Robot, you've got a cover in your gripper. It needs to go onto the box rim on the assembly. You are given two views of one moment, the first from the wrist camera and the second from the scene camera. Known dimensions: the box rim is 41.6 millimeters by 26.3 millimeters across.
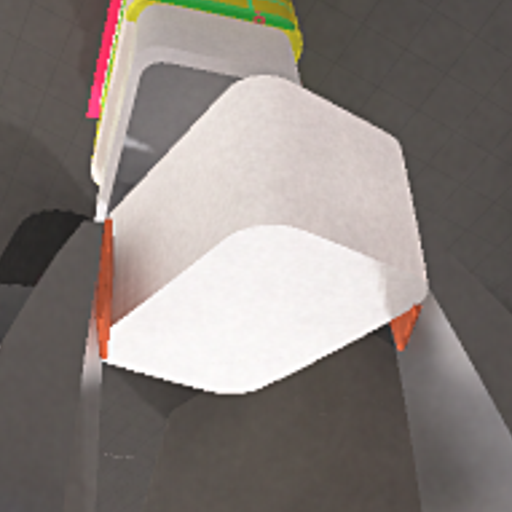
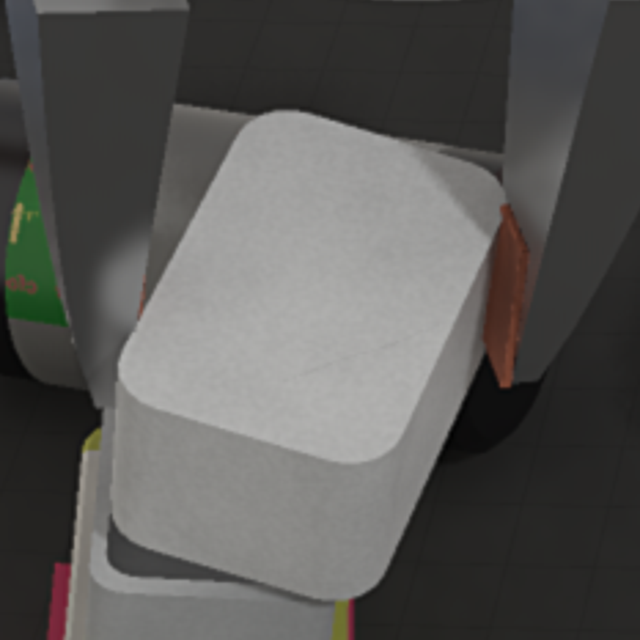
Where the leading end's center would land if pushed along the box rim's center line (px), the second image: (299, 463)
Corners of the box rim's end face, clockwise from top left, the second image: (110, 338), (344, 354), (337, 604), (87, 590)

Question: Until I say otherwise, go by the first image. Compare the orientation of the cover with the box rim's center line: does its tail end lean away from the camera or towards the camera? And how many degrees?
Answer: 8.3° away

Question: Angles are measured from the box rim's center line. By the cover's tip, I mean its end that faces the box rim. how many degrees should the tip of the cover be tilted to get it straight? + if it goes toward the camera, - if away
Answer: -8.3°

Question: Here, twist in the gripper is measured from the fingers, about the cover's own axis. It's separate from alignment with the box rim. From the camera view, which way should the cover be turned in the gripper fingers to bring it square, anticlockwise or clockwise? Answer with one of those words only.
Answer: anticlockwise

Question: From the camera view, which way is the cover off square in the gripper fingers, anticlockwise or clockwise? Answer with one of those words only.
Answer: clockwise
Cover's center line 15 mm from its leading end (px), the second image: (312, 334)
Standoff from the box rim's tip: 6.2 mm
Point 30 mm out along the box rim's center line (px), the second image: (240, 260)
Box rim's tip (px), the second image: (221, 468)

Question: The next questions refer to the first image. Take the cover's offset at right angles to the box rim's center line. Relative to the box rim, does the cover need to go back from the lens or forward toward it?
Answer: Forward toward the lens, 1.2 mm.
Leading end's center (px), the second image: (303, 422)
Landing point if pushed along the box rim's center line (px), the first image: (243, 166)
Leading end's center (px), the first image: (245, 192)

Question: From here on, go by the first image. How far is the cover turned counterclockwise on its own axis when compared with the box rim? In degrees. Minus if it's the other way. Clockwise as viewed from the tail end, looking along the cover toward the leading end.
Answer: -17.8

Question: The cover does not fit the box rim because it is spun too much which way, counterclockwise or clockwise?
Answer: clockwise
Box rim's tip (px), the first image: (190, 164)
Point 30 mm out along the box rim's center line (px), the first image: (192, 314)

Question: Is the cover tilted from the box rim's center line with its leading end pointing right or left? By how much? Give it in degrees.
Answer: 3.5° right

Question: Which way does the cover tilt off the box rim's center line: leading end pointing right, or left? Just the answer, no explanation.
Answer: Right
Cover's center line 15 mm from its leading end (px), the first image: (246, 274)

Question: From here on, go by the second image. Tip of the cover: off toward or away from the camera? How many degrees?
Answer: Away, 9.0°

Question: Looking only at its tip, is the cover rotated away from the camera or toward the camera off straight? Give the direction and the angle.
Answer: Away from the camera, 9.0°
